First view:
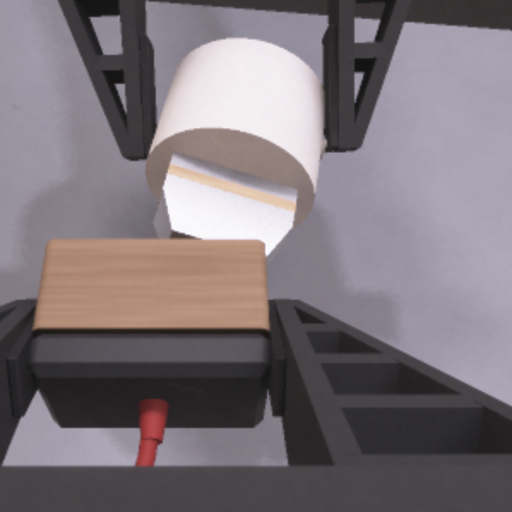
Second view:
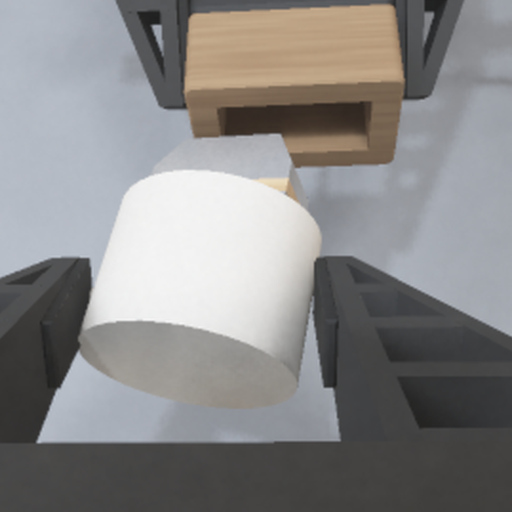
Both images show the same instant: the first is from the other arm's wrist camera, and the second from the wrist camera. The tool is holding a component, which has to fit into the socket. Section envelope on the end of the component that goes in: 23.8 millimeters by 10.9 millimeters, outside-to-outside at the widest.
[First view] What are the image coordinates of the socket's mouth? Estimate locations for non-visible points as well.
[159, 276]
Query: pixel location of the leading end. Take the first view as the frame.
[214, 255]
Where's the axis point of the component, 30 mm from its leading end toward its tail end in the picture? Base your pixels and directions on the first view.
[241, 135]
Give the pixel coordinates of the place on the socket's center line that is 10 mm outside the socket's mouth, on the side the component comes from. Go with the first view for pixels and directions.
[162, 231]
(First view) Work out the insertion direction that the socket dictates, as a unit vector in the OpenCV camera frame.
[0.00, 0.84, -0.54]
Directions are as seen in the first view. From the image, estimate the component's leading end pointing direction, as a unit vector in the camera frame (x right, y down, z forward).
[-0.18, 0.83, -0.53]
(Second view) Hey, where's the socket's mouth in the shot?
[294, 129]
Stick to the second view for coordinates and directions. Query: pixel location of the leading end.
[239, 151]
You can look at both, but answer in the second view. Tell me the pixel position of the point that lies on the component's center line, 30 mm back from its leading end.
[200, 309]
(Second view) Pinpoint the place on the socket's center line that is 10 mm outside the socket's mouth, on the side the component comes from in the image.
[296, 177]
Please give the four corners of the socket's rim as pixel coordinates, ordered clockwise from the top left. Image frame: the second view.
[216, 107], [372, 101], [367, 149], [224, 155]
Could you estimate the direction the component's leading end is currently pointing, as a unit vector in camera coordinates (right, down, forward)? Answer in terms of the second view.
[0.18, -0.85, 0.49]
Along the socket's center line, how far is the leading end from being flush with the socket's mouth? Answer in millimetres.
4.4 mm
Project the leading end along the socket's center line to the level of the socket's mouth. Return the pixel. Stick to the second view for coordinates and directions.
[239, 130]
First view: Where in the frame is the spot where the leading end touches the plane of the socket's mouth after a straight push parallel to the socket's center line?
[214, 275]
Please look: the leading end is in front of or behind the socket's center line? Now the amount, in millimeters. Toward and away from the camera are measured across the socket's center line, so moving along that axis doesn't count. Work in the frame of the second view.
behind, 0.2 mm
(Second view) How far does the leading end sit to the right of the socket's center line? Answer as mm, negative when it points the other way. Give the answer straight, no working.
-9.4
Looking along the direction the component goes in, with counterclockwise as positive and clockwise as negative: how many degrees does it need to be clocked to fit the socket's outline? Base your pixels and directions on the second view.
-13.9°
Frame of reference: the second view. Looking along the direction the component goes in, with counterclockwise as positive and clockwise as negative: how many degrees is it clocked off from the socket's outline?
13.9°
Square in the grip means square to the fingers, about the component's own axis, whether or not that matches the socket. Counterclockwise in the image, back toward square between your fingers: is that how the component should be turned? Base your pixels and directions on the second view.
No
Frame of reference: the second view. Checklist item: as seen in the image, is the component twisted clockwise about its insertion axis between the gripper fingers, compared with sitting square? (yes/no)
No
